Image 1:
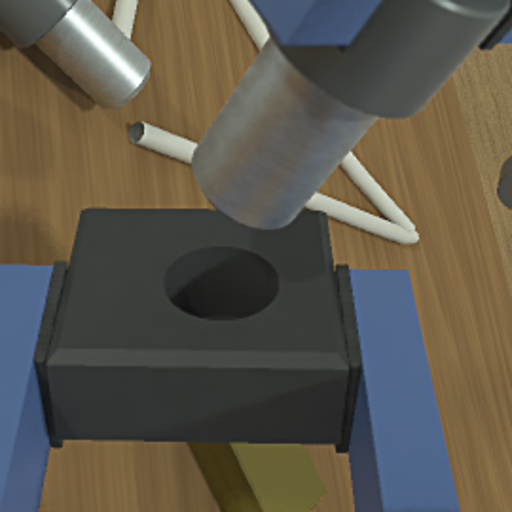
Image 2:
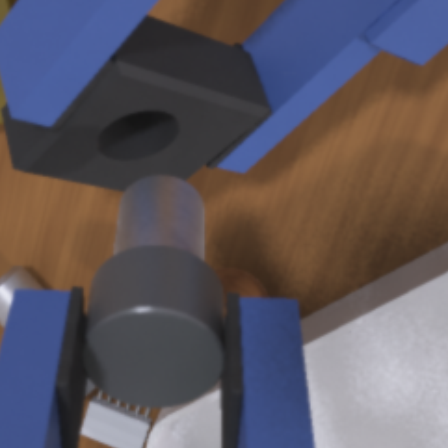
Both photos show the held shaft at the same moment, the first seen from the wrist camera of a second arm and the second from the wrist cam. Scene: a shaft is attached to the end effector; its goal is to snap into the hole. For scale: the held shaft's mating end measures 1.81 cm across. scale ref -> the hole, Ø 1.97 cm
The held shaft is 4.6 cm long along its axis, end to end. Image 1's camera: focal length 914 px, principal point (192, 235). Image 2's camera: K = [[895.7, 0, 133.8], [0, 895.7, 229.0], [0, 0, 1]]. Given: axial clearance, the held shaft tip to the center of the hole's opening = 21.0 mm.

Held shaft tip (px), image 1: (239, 190)
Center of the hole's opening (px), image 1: (221, 281)
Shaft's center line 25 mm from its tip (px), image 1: (328, 70)
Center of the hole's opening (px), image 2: (138, 136)
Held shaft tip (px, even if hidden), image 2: (162, 204)
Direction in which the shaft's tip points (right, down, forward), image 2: [0.06, -0.62, 0.78]
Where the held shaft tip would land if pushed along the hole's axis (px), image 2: (139, 125)
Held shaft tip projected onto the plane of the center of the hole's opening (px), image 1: (237, 296)
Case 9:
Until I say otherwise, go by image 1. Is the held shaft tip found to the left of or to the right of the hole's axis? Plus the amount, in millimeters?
Right, 2.7 mm
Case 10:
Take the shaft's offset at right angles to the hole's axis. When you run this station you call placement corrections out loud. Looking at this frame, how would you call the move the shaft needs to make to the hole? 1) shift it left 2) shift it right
1
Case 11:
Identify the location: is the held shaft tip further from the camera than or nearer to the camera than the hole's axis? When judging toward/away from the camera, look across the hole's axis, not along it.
Nearer
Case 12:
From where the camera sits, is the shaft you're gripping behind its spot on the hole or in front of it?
In front
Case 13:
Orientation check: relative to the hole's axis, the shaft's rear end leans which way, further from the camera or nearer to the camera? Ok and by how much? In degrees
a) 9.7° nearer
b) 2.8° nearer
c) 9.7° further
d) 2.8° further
a
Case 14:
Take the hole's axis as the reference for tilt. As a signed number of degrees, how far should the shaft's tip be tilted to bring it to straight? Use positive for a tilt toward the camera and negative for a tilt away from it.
+9.7°
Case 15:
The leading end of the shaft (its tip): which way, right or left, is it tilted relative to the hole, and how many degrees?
Left, 27.4°
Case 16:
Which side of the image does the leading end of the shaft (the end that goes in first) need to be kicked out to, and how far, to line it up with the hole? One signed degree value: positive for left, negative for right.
-27.4°
